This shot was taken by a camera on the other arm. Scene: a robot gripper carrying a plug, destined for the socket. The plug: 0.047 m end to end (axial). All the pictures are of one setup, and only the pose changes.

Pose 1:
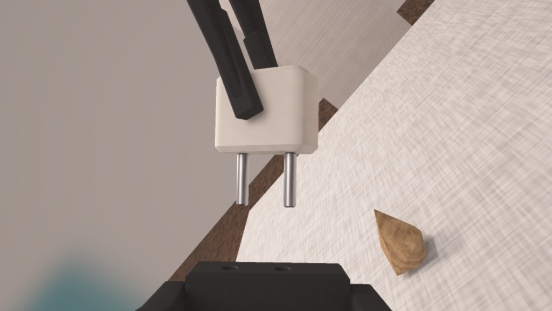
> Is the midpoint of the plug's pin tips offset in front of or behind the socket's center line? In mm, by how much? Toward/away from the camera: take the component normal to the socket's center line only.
1.5 mm in front
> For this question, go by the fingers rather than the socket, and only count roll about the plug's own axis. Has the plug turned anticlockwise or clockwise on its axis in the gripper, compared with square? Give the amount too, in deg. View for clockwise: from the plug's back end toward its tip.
2 degrees anticlockwise
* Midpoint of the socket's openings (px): (255, 268)

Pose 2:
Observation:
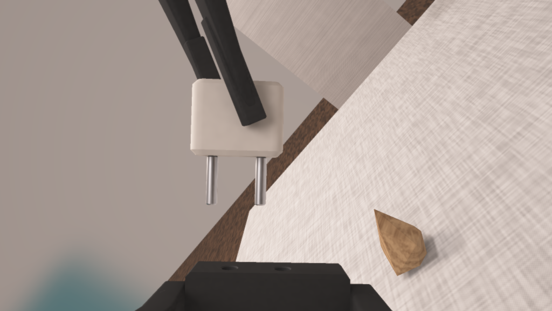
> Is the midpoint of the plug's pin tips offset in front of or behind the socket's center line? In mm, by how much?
13.3 mm behind
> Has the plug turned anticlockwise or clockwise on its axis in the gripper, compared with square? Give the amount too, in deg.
19 degrees clockwise
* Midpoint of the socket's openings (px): (255, 268)

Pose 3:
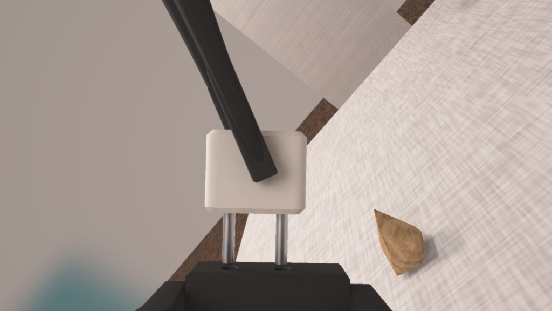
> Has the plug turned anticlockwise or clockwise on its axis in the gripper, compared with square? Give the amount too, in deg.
9 degrees clockwise
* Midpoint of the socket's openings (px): (255, 268)

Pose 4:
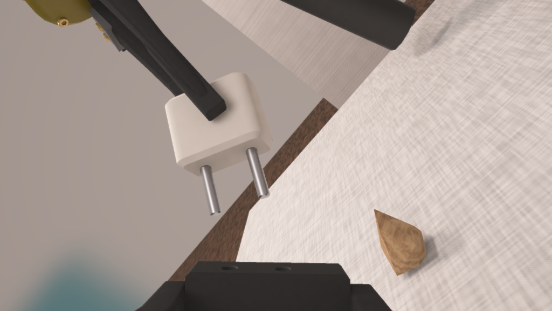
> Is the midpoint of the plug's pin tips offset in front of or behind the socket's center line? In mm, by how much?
0.4 mm in front
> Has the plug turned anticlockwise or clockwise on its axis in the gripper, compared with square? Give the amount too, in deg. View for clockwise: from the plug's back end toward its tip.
14 degrees clockwise
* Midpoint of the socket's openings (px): (255, 268)

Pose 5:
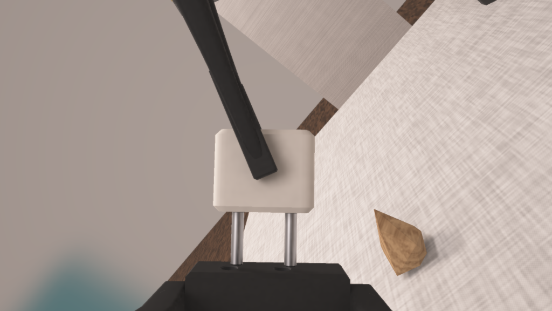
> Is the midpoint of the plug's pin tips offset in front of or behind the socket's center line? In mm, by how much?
2.0 mm in front
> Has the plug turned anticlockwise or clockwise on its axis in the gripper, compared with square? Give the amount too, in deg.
0 degrees
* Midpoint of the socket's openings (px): (255, 268)

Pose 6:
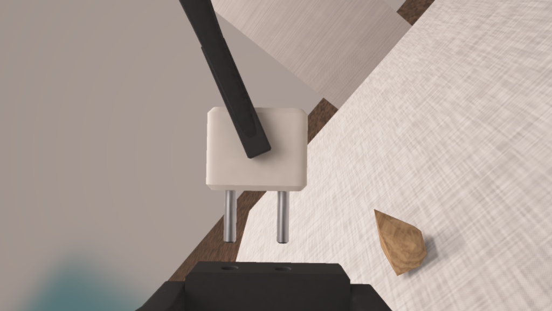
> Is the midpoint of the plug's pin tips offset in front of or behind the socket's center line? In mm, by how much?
0.0 mm
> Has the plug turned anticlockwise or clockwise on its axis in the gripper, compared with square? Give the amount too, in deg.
0 degrees
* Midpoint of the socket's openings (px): (255, 268)

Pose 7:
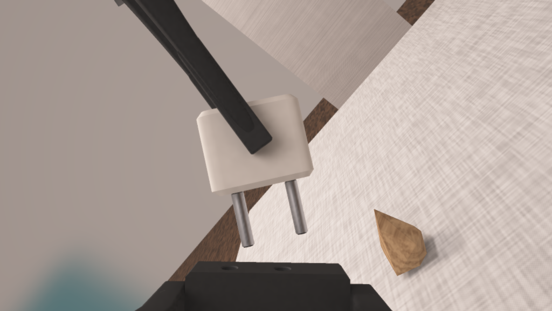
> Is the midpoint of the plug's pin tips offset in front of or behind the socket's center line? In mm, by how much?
5.7 mm in front
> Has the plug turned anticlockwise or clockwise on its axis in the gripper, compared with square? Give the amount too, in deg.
0 degrees
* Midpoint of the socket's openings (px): (255, 268)

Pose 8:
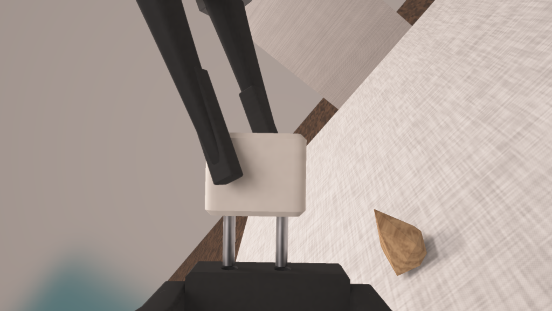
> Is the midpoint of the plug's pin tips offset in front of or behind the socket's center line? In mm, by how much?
0.4 mm behind
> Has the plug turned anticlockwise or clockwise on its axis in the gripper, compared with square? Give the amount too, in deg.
30 degrees anticlockwise
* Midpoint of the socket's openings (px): (255, 268)
